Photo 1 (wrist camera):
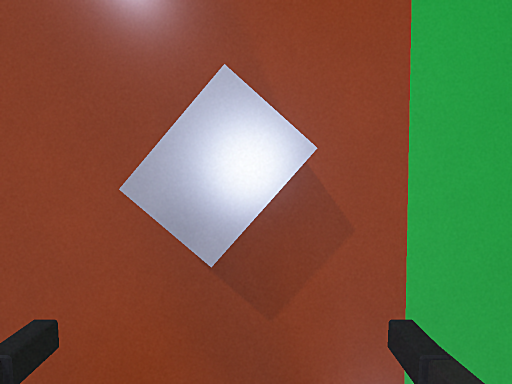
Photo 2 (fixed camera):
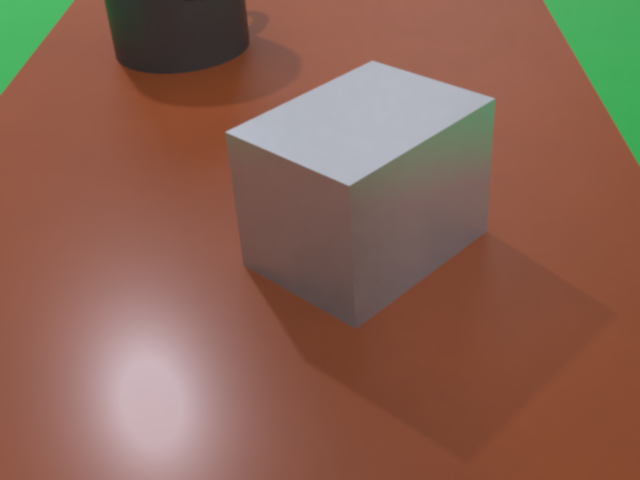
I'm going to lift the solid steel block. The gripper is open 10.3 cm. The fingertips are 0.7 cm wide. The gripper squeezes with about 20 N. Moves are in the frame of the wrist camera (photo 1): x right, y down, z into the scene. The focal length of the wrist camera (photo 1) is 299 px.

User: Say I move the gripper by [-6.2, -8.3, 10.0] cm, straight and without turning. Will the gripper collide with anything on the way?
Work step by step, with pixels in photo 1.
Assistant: Path of the gripper's tip: [223, 333] to [144, 133]
Height above the table: 12.7 cm to 2.0 cm
After 8.8 cm, a finger hits the solid steel block at [276, 172].
Answer: Yes.

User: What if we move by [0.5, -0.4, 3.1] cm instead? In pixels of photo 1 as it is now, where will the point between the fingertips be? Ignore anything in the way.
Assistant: [243, 289]

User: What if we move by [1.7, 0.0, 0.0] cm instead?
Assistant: [277, 333]
